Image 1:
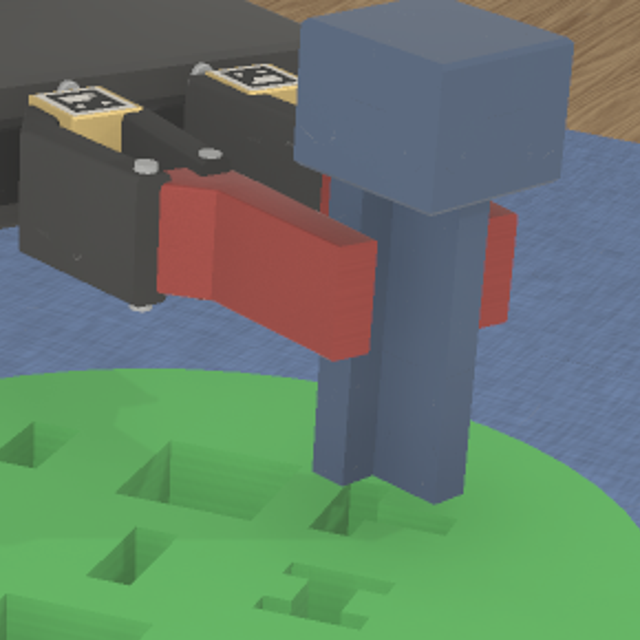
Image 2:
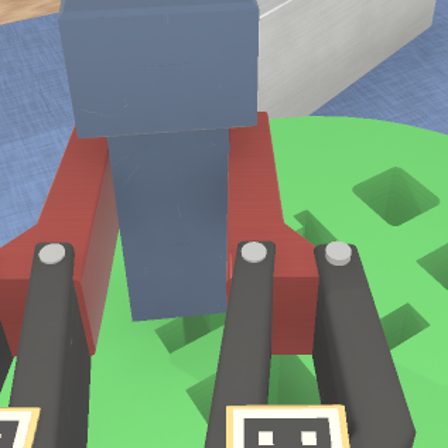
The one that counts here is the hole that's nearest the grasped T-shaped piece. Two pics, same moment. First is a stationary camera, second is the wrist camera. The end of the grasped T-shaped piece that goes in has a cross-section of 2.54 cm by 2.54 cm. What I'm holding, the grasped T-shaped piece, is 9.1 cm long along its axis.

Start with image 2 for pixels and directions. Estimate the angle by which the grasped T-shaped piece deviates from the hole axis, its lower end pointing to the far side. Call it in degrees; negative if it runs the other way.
-0.9
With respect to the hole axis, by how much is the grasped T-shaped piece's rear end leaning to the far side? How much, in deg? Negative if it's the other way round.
0.9
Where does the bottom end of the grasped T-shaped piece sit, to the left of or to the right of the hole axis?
left
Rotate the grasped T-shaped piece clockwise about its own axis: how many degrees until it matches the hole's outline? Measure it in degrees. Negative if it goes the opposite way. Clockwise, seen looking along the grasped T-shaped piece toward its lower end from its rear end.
-25.8
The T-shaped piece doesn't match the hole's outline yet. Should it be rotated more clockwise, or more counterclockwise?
It should be rotated more counterclockwise.
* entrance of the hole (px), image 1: (390, 515)
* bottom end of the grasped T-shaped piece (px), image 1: (402, 477)
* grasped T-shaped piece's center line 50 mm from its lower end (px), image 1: (421, 240)
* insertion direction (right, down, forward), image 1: [-0.08, 0.90, 0.44]
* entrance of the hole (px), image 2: (188, 298)
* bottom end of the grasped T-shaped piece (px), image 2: (179, 279)
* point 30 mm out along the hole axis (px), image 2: (183, 223)
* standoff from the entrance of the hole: 7.9 mm
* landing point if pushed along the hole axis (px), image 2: (180, 298)
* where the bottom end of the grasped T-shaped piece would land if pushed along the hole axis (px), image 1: (399, 513)
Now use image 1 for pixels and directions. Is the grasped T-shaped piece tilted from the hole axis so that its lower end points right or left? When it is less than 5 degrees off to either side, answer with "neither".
neither
